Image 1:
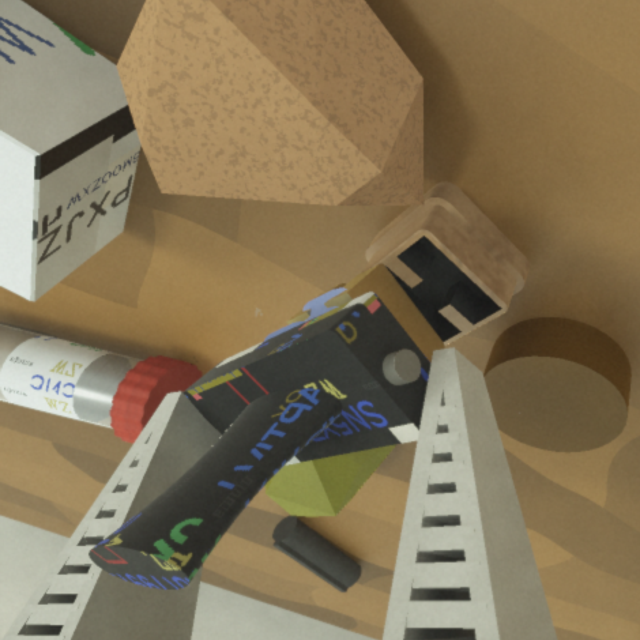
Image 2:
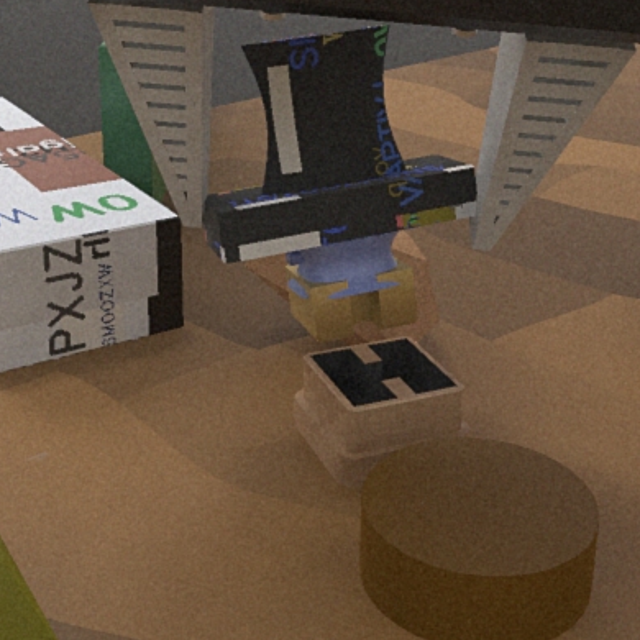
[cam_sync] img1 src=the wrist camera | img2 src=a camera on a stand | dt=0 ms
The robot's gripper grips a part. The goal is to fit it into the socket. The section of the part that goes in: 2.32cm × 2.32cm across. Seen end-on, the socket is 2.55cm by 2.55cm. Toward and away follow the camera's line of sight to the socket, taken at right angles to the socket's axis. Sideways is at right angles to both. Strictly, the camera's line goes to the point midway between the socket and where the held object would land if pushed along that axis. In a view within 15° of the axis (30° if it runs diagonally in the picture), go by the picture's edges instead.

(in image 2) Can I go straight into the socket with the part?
No. Swing the part's rear end 9 deg to the right and 8 deg nearer to the camera, pivoting on its tip. Turn it 7 deg anticlockwise, as seen from its rear end. Shift the part 6.9 mm to the right and 3.3 mm nearer to the camera. Then slide it straight in.
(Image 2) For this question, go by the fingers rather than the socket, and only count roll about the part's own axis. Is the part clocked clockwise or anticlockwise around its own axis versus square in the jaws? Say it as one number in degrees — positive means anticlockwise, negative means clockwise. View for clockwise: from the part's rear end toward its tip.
15
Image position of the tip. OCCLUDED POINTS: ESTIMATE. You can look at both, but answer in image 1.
[384, 317]
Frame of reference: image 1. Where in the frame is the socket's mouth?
[430, 296]
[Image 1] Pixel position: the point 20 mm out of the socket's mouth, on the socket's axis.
[401, 354]
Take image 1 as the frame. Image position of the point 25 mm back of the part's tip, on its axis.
[313, 388]
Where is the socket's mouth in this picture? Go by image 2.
[381, 370]
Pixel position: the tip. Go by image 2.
[353, 320]
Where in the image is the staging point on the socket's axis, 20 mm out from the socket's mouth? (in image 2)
[385, 289]
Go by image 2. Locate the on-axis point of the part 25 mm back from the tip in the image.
[339, 213]
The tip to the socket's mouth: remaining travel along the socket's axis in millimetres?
10.8 mm
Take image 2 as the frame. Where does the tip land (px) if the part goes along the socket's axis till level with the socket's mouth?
[352, 362]
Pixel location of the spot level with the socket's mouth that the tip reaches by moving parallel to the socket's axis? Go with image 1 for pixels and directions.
[400, 288]
